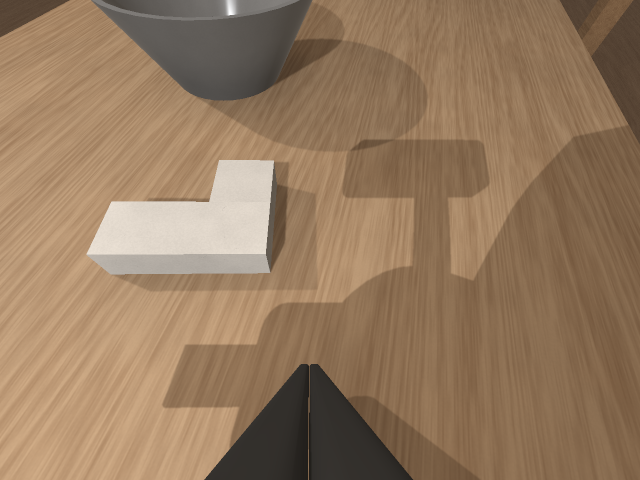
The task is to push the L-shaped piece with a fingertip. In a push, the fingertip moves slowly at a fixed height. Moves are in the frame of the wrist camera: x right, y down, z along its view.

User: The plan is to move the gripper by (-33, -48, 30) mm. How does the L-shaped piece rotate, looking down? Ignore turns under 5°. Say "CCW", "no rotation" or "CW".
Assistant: CCW

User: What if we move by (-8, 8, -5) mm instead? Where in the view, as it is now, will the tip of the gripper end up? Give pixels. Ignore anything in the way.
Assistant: (284, 401)

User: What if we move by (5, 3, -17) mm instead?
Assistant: (325, 406)
